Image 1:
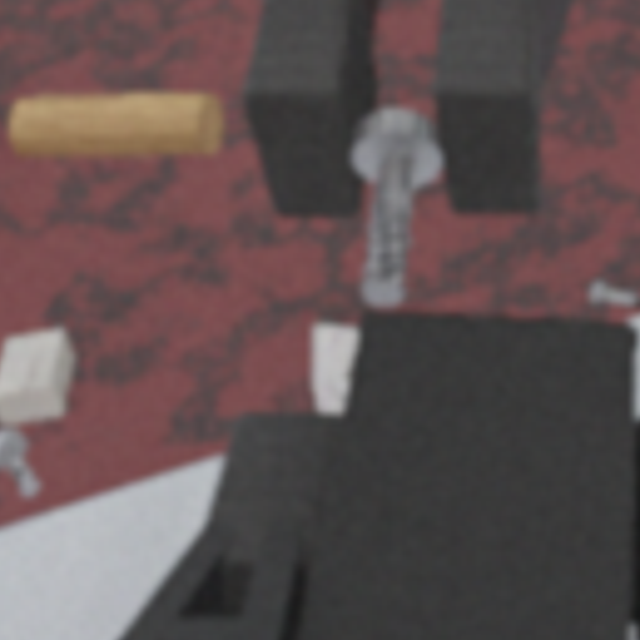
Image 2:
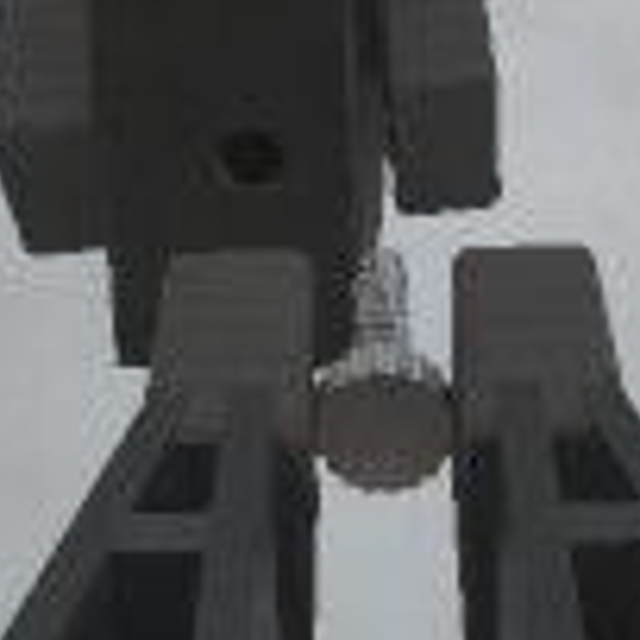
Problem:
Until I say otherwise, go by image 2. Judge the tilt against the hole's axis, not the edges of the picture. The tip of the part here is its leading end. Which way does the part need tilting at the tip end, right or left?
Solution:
Right

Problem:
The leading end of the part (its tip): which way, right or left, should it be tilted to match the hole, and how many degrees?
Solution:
Right, 3°

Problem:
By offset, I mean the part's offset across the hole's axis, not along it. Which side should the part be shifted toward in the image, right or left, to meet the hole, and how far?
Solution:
Left, 11.7 mm

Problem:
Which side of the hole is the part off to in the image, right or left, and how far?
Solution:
Right, 11.7 mm
